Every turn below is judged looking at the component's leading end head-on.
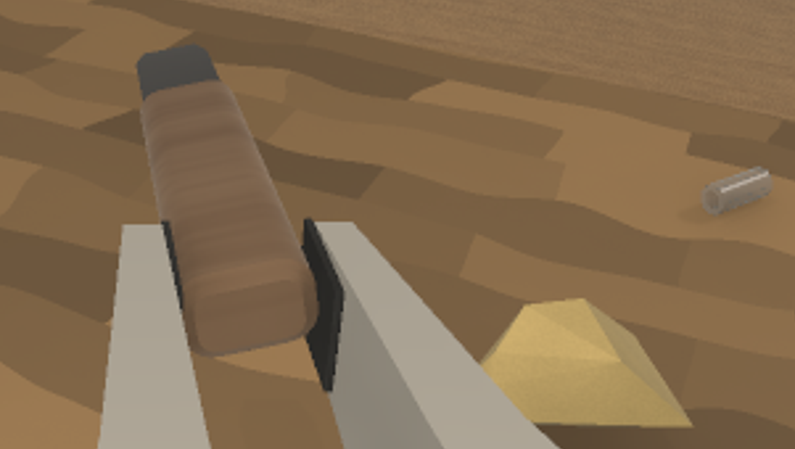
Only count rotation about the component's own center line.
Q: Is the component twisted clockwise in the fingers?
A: Yes
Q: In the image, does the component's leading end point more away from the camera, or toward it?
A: Away
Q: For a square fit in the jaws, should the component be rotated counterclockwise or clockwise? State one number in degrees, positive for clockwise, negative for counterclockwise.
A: -12
